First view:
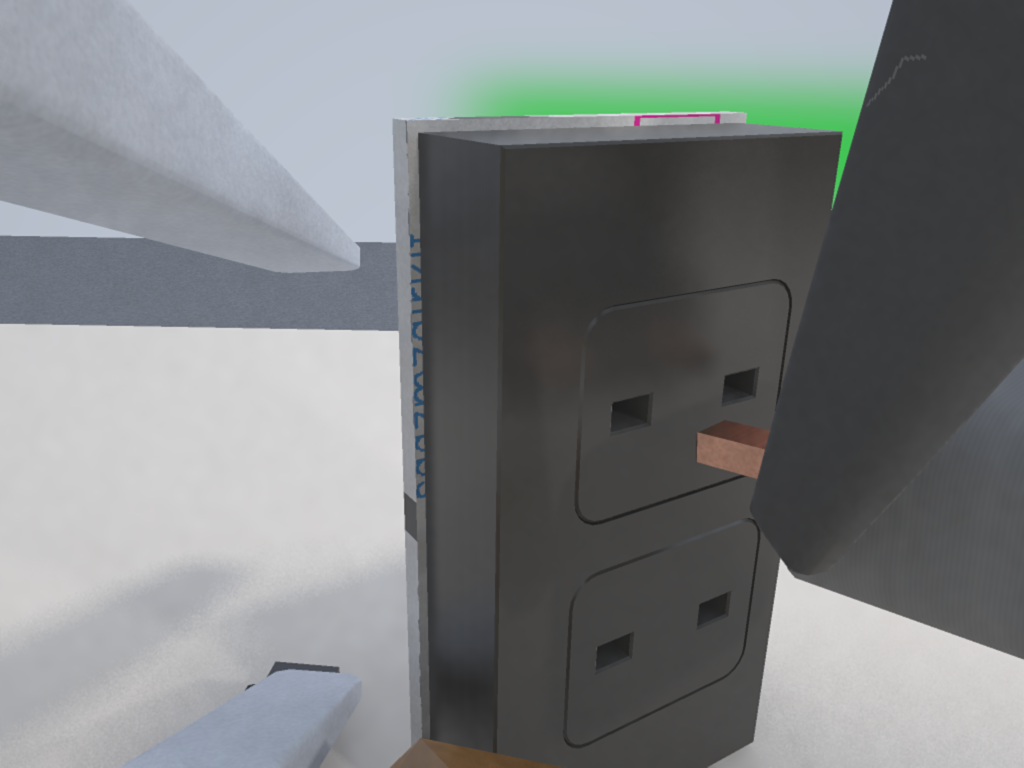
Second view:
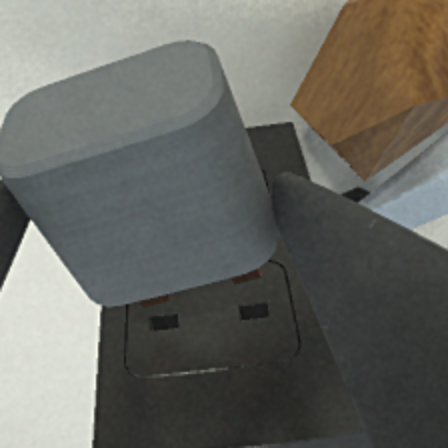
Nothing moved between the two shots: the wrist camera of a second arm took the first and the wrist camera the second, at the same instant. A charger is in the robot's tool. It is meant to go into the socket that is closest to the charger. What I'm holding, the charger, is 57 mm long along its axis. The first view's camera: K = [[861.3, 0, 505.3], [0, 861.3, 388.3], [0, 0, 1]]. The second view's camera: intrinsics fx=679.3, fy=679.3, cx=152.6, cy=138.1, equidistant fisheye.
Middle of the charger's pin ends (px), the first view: [752, 418]
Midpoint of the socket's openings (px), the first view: [688, 399]
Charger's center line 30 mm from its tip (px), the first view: [987, 472]
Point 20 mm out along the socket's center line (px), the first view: [796, 447]
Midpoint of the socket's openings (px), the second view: [209, 316]
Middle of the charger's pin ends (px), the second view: [201, 287]
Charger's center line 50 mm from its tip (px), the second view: [116, 130]
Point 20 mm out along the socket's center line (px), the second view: [200, 259]
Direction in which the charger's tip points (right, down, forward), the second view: [0.35, 0.71, 0.60]
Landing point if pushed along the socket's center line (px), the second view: [206, 319]
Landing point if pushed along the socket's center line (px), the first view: [692, 392]

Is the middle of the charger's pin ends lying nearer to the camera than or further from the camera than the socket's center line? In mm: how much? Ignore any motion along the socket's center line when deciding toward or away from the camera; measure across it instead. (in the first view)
Further, 0.2 mm

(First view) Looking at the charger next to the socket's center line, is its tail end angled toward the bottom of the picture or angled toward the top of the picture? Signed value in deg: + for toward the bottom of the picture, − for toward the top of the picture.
-10

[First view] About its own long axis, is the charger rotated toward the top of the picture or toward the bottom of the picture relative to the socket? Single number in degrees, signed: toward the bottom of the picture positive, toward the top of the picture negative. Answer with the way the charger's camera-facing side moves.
0

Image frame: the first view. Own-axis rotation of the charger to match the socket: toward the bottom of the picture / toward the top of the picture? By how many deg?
0 degrees

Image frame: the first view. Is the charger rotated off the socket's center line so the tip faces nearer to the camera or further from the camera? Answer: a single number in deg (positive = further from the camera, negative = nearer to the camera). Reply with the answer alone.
-8

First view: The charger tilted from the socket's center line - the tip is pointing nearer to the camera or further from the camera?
Nearer

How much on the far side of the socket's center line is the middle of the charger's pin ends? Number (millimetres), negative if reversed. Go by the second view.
-0.9

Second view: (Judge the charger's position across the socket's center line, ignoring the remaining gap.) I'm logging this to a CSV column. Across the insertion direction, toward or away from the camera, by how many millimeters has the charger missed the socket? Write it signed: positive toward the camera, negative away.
0.9
